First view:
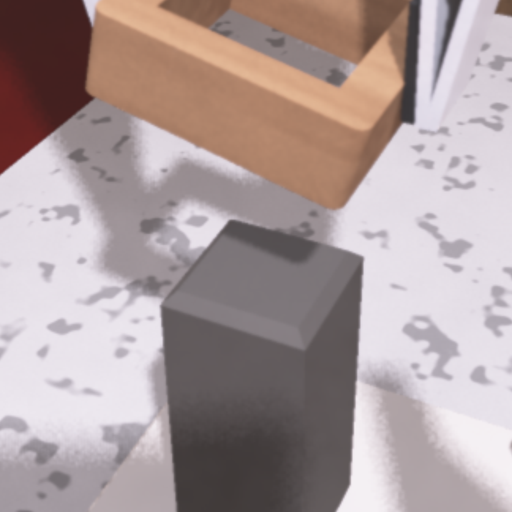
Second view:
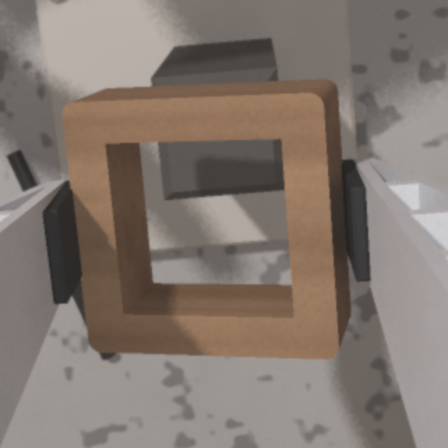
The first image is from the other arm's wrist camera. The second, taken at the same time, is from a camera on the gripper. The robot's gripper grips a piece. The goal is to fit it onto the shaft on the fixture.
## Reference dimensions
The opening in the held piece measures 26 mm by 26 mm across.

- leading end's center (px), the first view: [268, 82]
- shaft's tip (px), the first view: [264, 270]
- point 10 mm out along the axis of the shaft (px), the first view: [263, 217]
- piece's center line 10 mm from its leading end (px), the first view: [283, 23]
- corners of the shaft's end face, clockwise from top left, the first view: [234, 219], [348, 250], [297, 327], [177, 290]
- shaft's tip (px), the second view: [219, 136]
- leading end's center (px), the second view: [223, 204]
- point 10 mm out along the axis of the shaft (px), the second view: [217, 148]
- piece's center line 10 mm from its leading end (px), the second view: [205, 223]
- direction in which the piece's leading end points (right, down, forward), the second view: [0.23, -0.20, 0.95]
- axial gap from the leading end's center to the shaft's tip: 30.0 mm
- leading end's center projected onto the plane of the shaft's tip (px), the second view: [228, 160]
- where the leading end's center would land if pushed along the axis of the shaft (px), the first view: [269, 250]

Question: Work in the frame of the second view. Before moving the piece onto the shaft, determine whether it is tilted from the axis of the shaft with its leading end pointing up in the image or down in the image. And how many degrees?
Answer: 0°

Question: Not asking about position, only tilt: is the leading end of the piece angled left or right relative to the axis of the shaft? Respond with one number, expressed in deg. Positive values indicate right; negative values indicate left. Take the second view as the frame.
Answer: 14

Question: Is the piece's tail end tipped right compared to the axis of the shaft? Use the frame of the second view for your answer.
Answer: no

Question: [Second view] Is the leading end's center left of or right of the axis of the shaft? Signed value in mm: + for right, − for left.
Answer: 1.7

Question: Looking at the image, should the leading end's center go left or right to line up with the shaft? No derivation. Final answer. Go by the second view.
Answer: left

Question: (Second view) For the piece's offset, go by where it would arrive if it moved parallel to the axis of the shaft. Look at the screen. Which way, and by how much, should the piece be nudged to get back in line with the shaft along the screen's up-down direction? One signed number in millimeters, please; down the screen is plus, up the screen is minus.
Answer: -4.6 mm

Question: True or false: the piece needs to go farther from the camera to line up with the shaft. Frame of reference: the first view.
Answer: False

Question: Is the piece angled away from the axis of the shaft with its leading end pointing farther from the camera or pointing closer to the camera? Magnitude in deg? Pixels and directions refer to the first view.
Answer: 7° farther
